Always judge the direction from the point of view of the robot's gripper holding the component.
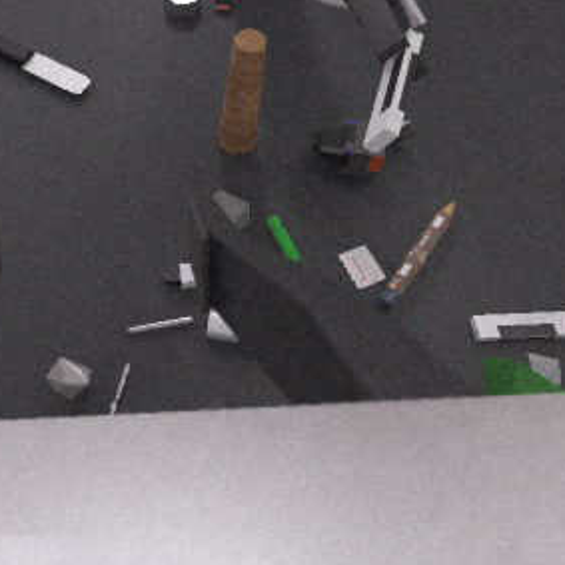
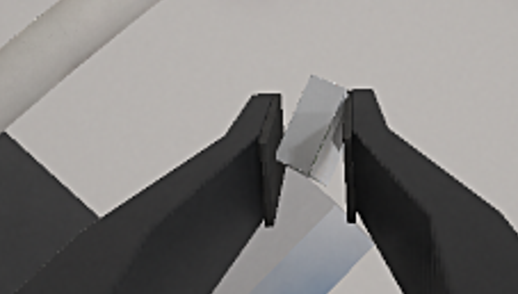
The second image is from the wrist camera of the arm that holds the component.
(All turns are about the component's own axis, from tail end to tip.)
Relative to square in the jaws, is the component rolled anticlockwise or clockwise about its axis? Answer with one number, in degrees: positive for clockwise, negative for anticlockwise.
26

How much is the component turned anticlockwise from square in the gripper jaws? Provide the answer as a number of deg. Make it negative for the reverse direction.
-26
